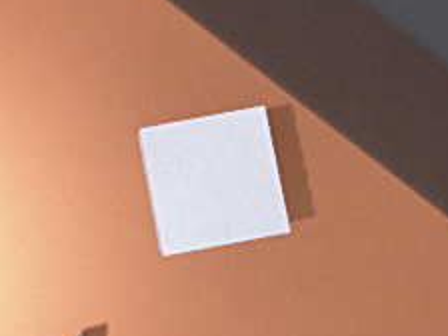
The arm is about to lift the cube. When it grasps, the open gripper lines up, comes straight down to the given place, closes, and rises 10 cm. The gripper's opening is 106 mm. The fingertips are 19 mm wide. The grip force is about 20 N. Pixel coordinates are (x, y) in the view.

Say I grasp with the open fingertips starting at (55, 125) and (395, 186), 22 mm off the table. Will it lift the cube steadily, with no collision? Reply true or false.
true
